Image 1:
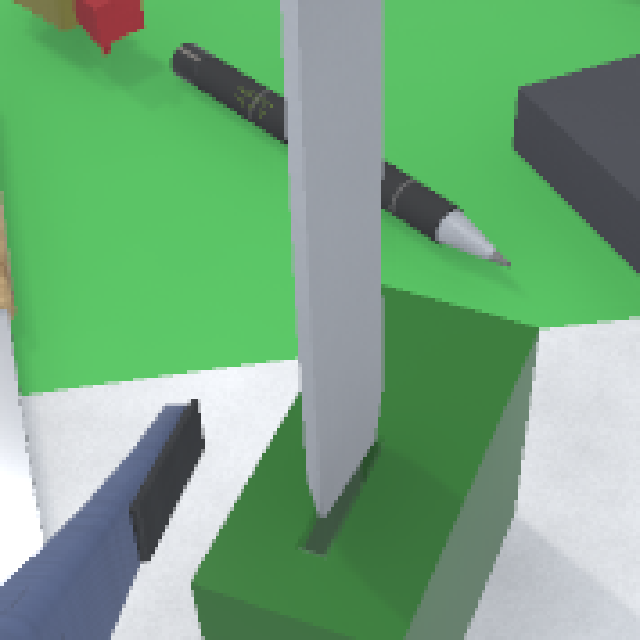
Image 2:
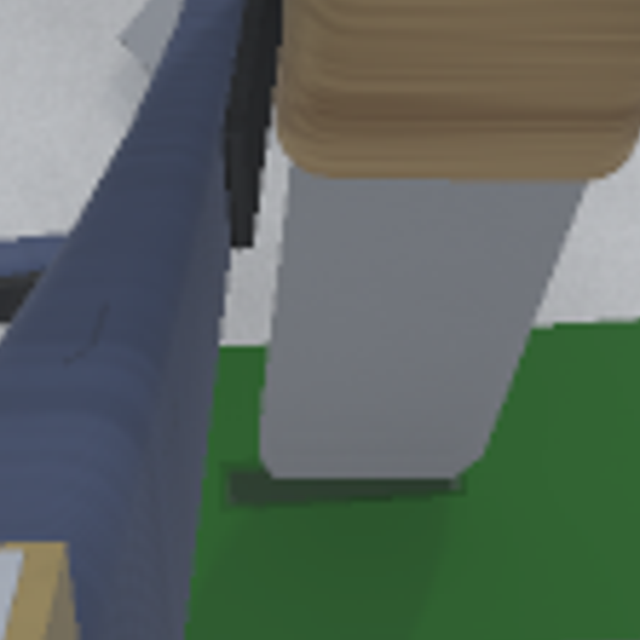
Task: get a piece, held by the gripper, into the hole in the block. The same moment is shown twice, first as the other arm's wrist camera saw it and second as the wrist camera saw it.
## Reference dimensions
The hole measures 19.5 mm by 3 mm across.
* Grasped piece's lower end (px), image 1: (347, 477)
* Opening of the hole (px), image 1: (342, 491)
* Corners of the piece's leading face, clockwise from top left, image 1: (368, 438), (374, 440), (324, 517), (318, 515)
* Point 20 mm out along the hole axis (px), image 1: (338, 386)
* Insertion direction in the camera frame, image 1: [-0.05, 0.63, 0.78]
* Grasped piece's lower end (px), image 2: (363, 473)
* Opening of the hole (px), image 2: (342, 478)
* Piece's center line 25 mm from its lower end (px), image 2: (387, 376)
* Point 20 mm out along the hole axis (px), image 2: (337, 414)
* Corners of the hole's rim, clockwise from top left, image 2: (225, 469), (455, 452), (458, 487), (227, 503)
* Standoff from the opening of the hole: 0.8 mm
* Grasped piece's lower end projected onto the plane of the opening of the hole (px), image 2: (363, 476)
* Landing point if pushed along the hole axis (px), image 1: (347, 481)

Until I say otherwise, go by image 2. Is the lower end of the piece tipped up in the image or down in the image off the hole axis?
Down

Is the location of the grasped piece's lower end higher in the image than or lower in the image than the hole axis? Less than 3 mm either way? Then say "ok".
ok

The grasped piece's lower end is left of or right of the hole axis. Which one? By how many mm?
Right, 1.8 mm

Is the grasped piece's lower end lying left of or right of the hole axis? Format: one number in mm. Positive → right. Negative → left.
1.8
